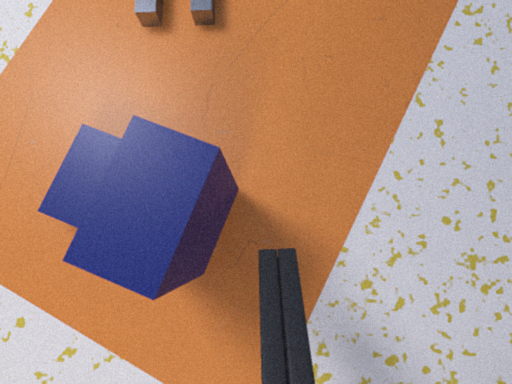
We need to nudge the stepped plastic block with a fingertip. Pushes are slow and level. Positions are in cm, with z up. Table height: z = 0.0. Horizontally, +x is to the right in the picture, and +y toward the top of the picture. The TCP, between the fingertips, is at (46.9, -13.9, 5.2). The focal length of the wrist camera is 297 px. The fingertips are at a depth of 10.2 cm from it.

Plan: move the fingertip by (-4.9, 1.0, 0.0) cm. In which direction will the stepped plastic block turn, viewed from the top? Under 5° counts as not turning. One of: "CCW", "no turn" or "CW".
CW

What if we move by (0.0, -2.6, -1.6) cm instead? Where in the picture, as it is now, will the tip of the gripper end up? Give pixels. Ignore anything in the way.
(276, 333)
